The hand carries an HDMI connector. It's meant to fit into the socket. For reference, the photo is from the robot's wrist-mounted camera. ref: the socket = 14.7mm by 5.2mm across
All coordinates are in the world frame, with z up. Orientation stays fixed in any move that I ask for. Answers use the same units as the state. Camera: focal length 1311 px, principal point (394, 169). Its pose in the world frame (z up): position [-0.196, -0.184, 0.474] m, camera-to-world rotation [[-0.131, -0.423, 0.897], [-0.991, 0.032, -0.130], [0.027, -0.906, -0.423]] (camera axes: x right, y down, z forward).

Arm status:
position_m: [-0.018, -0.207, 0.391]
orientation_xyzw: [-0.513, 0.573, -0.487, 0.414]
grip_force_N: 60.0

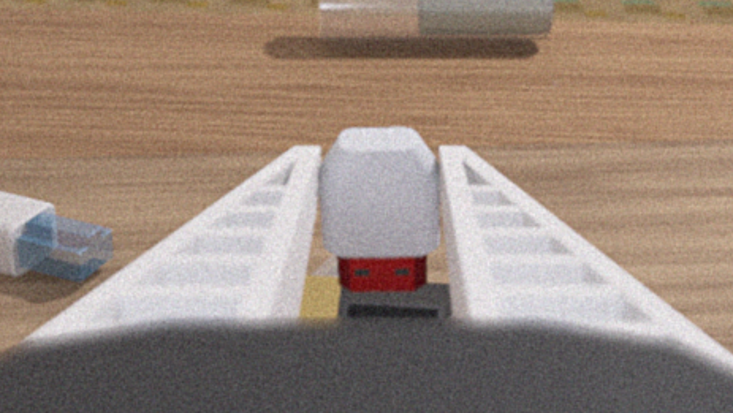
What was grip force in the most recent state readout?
60.0 N
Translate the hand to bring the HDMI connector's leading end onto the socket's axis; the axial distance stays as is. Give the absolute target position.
[-0.020, -0.208, 0.390]
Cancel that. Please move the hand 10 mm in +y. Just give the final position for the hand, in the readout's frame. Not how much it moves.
[-0.018, -0.197, 0.391]
